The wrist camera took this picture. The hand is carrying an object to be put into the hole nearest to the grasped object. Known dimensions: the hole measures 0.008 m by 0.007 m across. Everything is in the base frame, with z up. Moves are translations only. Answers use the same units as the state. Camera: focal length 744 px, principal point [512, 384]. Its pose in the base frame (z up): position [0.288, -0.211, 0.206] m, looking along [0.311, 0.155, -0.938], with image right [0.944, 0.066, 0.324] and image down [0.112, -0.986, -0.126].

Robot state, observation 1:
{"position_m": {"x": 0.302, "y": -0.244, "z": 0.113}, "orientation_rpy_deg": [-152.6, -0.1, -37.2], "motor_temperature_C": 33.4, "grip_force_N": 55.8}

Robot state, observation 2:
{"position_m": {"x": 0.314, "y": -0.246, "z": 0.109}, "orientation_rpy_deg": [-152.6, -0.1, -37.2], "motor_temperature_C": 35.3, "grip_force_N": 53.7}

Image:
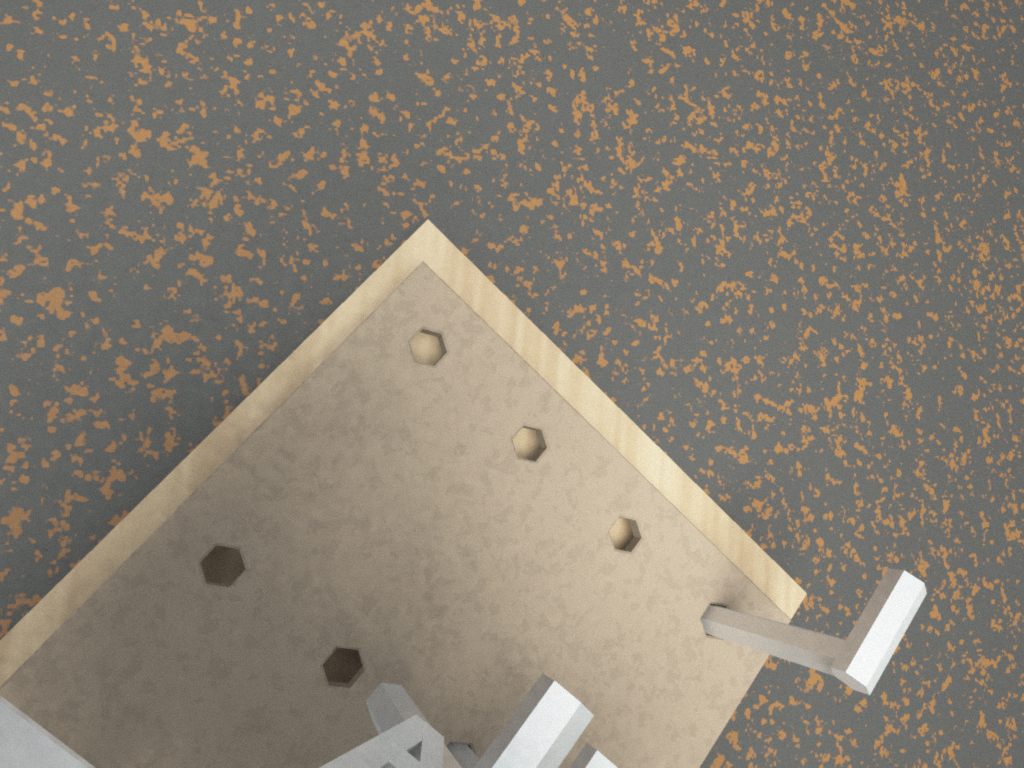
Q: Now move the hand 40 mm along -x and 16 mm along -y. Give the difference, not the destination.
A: {"x": -0.040, "y": -0.016, "z": 0.000}
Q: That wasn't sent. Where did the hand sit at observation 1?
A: {"x": 0.302, "y": -0.244, "z": 0.113}
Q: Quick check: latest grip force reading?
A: 53.7 N
